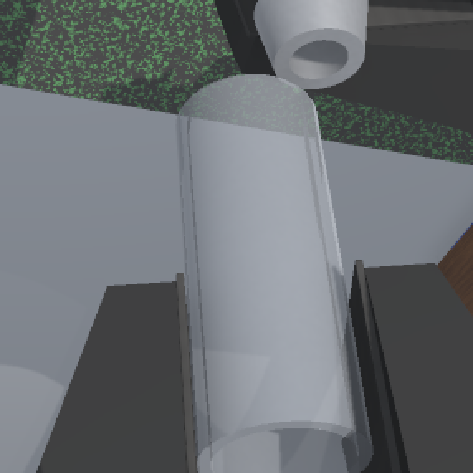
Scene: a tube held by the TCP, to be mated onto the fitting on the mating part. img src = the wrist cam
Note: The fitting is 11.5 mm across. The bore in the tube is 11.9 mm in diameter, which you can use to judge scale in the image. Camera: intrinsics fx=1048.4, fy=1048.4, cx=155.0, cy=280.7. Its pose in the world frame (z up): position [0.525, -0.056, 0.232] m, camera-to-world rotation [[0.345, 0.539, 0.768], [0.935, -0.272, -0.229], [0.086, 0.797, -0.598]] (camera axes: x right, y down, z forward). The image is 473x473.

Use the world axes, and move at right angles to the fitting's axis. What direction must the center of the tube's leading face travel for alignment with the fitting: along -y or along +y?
+y

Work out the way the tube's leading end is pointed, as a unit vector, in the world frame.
[-0.02, 0.06, -1.00]

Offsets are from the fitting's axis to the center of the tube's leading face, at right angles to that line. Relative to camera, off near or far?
Far

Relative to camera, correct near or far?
Near

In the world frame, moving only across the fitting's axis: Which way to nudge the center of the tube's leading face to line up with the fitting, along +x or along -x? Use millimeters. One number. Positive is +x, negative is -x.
-2.3

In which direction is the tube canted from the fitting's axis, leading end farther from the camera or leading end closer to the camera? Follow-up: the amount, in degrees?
Farther, 6 deg

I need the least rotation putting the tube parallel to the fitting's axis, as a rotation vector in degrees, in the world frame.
[1, 6, 0]

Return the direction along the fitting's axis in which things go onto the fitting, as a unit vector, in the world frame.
[-0.12, 0.08, -0.99]
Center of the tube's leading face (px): (245, 123)
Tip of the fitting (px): (318, 60)
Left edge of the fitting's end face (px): (273, 67)
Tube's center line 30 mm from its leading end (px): (276, 388)
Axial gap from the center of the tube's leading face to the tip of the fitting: 3.5 mm
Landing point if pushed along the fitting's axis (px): (242, 95)
